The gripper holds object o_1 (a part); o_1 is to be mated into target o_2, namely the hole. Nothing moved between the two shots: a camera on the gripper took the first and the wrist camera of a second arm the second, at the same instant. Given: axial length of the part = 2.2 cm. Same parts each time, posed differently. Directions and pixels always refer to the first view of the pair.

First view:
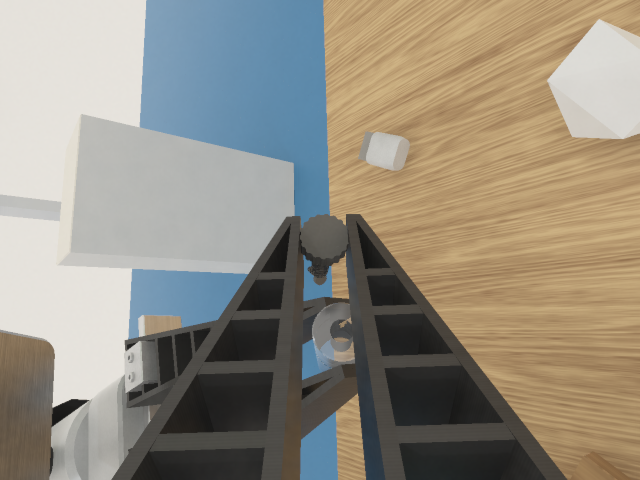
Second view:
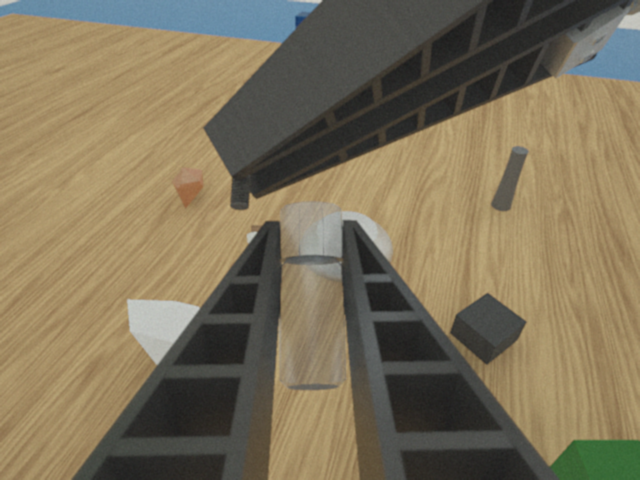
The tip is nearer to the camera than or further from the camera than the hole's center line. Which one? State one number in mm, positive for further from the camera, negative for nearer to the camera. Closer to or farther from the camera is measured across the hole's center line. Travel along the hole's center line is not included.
17
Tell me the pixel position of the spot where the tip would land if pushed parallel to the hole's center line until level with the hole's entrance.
(319, 270)

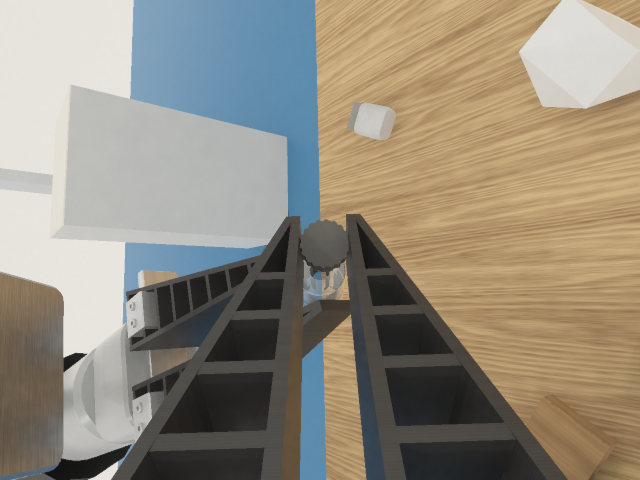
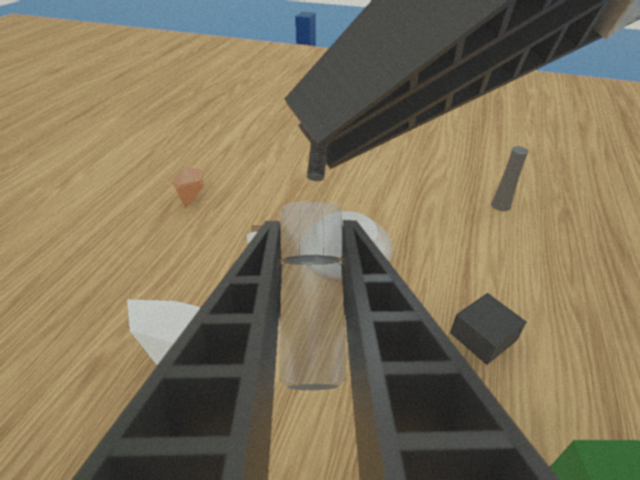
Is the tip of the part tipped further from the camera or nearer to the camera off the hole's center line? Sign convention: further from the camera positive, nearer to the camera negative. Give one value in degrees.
7
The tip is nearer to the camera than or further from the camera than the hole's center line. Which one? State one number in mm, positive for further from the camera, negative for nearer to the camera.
-1
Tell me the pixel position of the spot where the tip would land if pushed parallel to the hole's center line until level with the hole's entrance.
(322, 273)

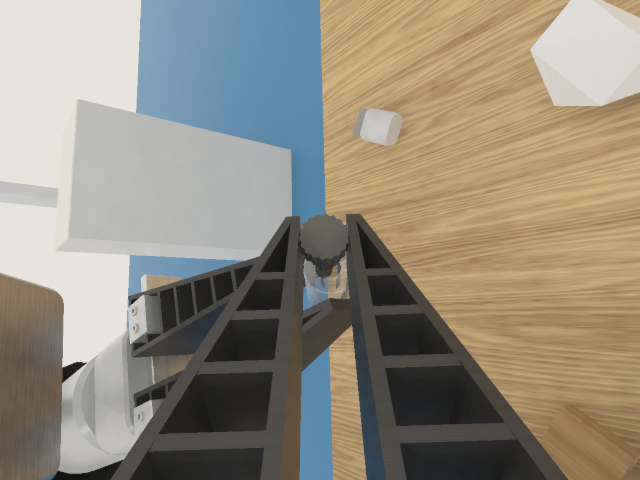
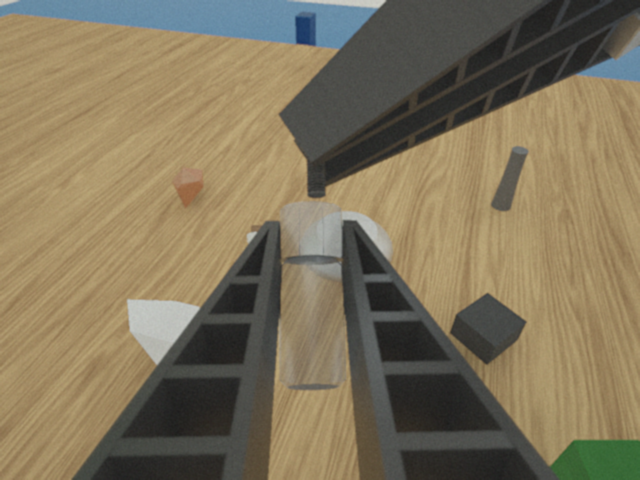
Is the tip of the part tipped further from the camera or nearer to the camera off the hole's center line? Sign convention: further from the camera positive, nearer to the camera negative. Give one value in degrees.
-1
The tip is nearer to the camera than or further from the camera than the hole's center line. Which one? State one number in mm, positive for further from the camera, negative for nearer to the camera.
-2
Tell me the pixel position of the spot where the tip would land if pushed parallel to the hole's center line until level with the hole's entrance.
(323, 273)

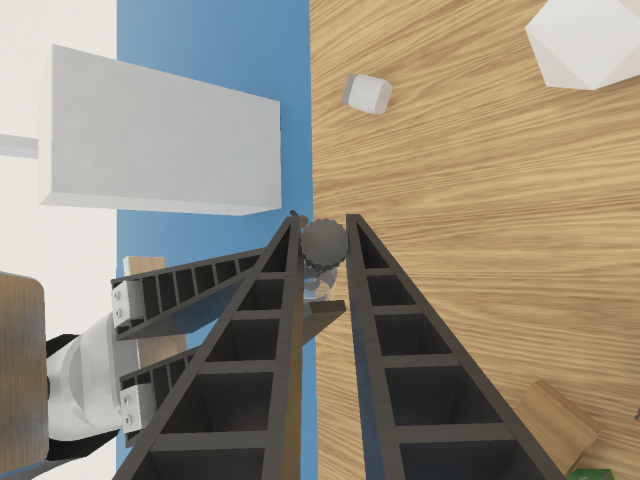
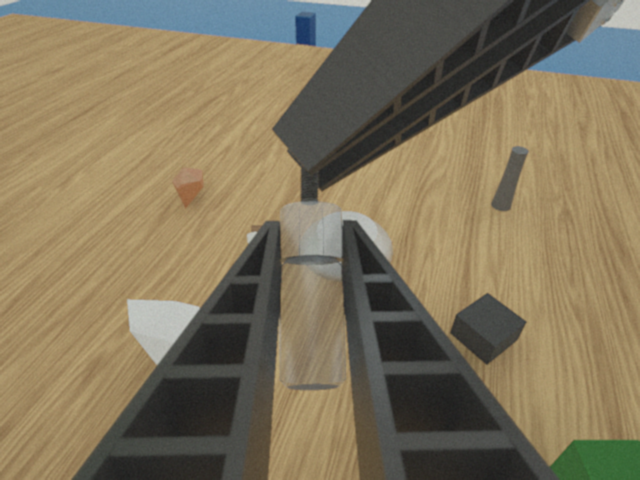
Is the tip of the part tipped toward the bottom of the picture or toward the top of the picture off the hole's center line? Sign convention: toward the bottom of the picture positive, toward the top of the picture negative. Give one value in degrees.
0
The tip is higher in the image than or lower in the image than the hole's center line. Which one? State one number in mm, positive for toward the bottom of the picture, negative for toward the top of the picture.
-1
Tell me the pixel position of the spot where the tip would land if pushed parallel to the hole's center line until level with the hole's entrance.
(320, 268)

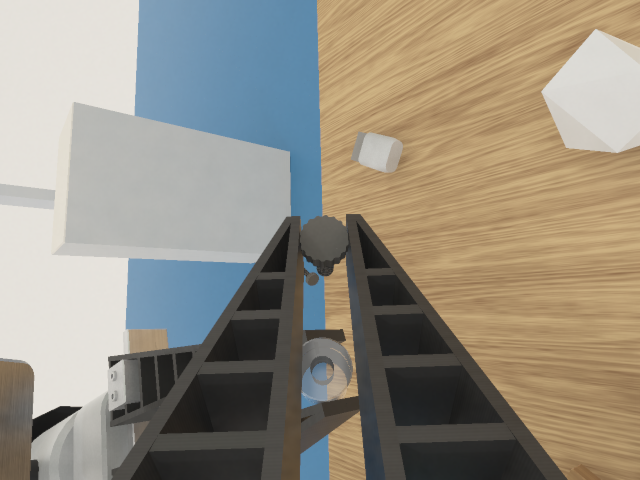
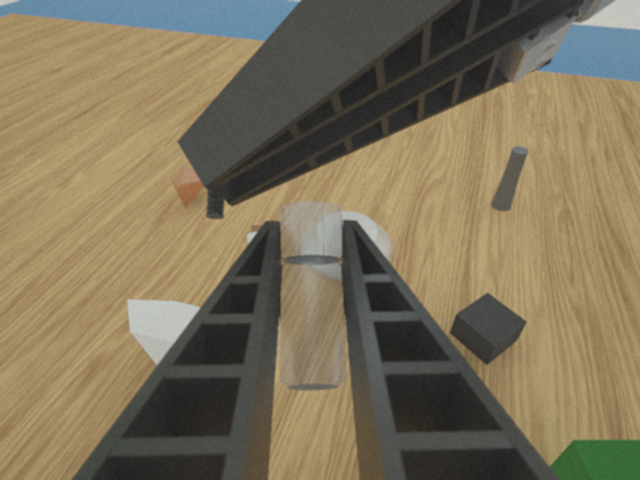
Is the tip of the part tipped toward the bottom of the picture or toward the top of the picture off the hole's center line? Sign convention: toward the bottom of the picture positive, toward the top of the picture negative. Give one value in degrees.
-1
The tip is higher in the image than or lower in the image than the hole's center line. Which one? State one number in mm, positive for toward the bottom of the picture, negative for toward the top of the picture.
-27
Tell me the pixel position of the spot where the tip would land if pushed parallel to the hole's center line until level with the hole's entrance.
(325, 268)
